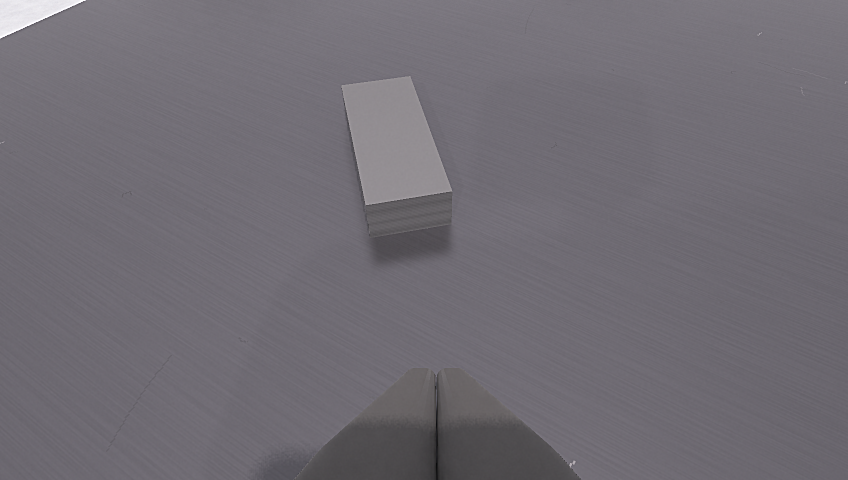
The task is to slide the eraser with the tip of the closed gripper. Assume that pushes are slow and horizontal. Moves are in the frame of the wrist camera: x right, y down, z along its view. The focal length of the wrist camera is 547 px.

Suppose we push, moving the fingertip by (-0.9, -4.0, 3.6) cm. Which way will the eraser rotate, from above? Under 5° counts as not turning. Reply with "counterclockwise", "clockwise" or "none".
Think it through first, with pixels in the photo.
The push goes from (436, 389) to (401, 206).
In the photo, it goes mostly up.
The center of mass is at (392, 149).
The push's line passes through the center of mass.
Pushing up, through the center of mass, slides it with almost no turn.
Answer: none
